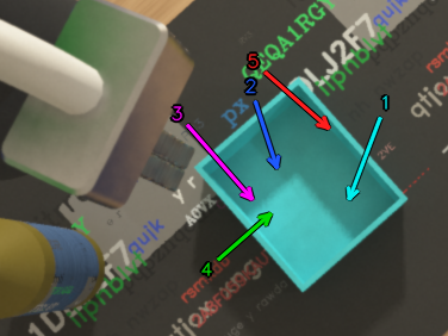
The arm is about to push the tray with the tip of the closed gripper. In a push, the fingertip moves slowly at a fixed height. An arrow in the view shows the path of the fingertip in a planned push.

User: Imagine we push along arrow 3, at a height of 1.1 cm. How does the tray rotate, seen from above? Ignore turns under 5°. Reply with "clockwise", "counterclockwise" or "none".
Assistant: counterclockwise
